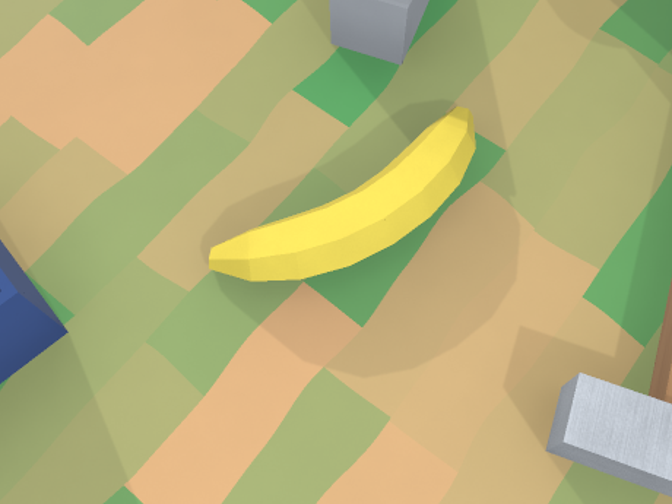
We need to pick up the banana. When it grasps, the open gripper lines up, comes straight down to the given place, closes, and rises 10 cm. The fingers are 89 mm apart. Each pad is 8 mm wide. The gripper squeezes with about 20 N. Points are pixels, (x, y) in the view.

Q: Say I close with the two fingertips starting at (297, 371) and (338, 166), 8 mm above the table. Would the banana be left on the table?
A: No
